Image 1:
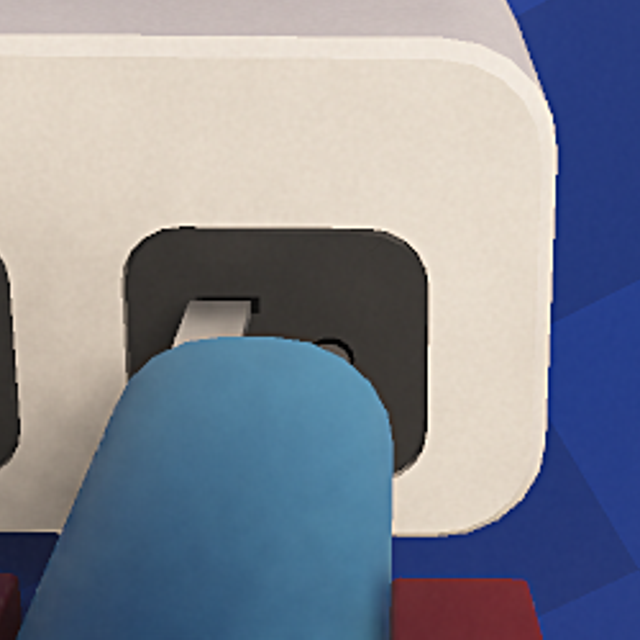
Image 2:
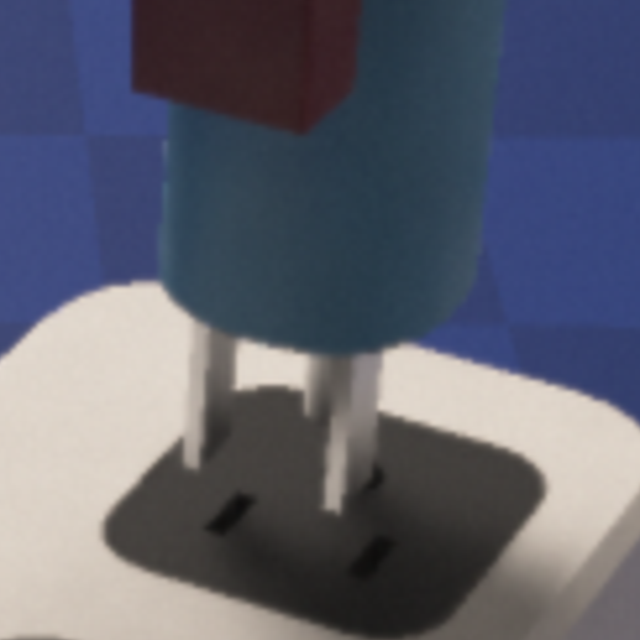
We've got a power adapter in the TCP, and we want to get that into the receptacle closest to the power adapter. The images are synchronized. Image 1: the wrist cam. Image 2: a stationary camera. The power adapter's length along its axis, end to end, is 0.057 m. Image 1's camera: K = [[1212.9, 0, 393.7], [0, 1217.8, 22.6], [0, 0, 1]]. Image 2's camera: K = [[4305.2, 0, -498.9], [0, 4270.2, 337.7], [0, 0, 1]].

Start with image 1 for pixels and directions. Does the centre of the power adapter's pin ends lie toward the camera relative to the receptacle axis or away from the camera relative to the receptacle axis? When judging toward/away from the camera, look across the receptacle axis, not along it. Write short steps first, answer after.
Image 1: tip at (271, 361), receptacle at (276, 359)
Image 2: tip at (302, 446), receptacle at (325, 506)
Let g be the gap along the axis, d the offset away from image 1's camera, and s the offset to the right in image 1
s ≈ -0.4 mm
In image 1 it looks 0.4 mm out along the axis: 0.5 g + 0.87 d = 0.4
In image 2 it looks 4.9 mm out along the axis: 0.84 g - 0.3 d + 0.46 s = 4.9
Solving: g = 5.2 mm, d = -2.5 mm
Answer: toward
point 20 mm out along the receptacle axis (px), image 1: (254, 467)
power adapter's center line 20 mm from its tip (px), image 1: (247, 476)
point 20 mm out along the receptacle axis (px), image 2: (343, 305)
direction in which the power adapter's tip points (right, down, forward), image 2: [0.03, 0.86, 0.52]
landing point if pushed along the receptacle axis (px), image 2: (297, 497)
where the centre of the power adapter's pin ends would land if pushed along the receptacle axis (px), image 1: (276, 337)
